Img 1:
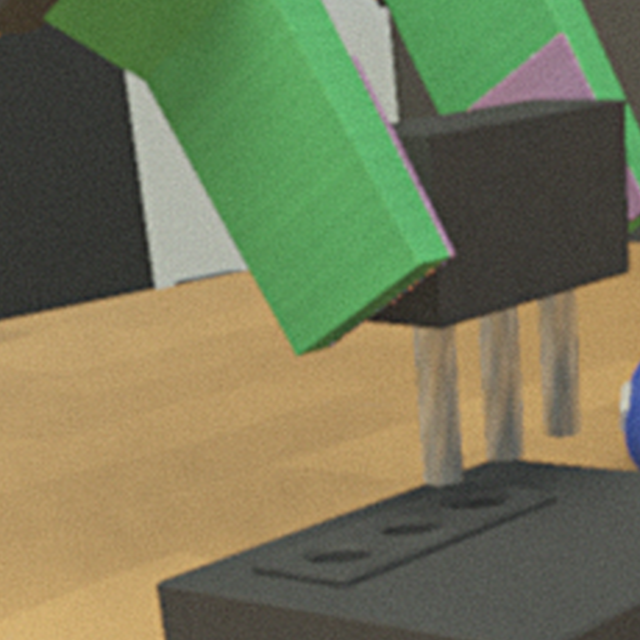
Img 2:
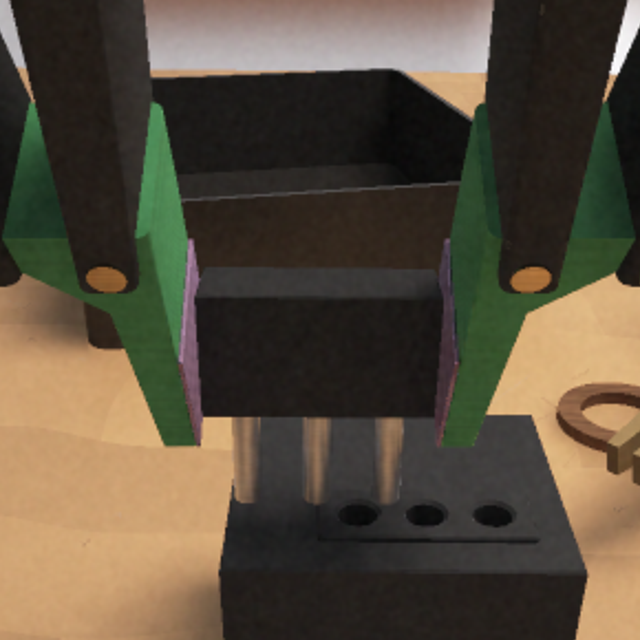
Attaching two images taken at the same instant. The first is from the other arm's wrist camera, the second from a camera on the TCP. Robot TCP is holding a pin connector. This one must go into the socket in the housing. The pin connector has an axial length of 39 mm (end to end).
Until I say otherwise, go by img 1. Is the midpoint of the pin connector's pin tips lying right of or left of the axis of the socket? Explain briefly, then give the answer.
Lower end at x=505, y=455, socket at x=410, y=525
Gap along the axis ≈ 3.7 mm
Pushed straight in, it lands at x=507, y=485
Its miss has a component of 100.6 px right
Scale that way ≈ 8.47 px/mm
Offset = 100.6 / 8.47 = 11.9 mm
Answer: Right
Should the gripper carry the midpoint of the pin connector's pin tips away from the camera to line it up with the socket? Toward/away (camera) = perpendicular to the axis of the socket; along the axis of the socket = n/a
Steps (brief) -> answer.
Img 1: lower end at x=505, y=455, socket at x=410, y=525
Img 2: lower end at x=317, y=496, socket at x=425, y=512
Let g be the gap along the axis, d the offset away from img 1's camera, and s the offset to the right in img 1
s ≈ 11.9 mm
In img 1 it looks 7.3 mm out along the axis: 0.97 g + 0.25 d - 0.01 s = 7.3
In img 2 it looks -19.0 mm across the axis (right is positive): -0.68 d - 0.73 s = -19.0
Solving: g = 3.7 mm, d = 15.2 mm
Answer: No
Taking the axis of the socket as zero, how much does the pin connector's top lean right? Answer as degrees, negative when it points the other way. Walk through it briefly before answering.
Lower end at x=505, y=455
30 mm back along its center line: x=491, y=199
If it were straight, that would be at x=486, y=199
The difference has a component of 4.7 px right
At about 8.7 px/mm, that's 4.7 / 8.7 = 0.5 mm
Its top leans asin(0.5 / 30) = 1° that way, so its lower end points left
Answer: 1
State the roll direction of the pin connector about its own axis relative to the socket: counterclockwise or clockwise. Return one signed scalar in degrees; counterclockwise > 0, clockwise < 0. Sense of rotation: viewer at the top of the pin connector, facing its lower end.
1
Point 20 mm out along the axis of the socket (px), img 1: x=393, y=349
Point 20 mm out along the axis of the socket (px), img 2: x=432, y=414
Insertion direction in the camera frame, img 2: [0.00, 0.84, 0.55]
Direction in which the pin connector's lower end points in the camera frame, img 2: [-0.01, 0.86, 0.52]
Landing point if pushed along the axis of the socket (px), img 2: x=317, y=513
